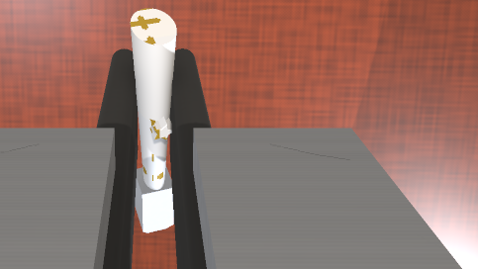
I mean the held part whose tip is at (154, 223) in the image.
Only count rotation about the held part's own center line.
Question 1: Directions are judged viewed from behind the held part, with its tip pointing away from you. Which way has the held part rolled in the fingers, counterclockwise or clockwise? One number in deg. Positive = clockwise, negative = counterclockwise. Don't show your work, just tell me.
-16

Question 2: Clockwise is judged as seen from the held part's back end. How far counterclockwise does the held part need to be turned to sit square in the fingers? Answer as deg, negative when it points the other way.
-16

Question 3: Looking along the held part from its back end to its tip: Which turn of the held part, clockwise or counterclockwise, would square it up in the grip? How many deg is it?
Clockwise, 16 degrees
